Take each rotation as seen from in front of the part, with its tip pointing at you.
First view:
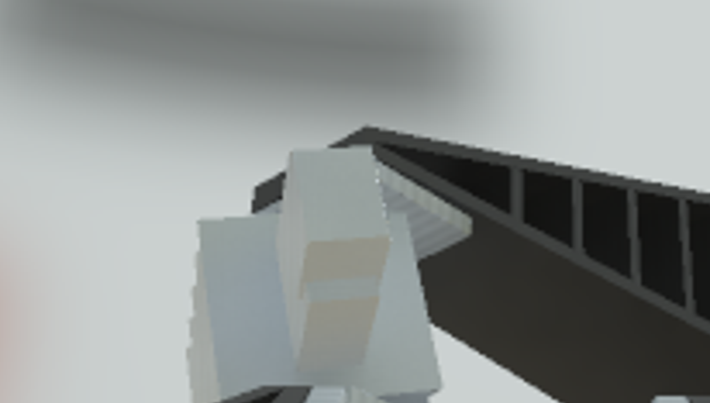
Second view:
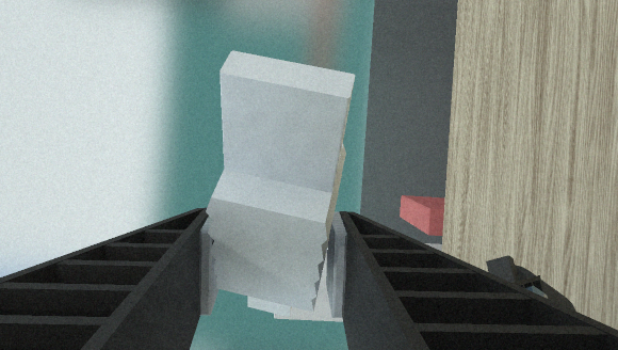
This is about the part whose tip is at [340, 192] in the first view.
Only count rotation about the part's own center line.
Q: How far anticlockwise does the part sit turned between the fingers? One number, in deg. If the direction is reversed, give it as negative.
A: 12.5
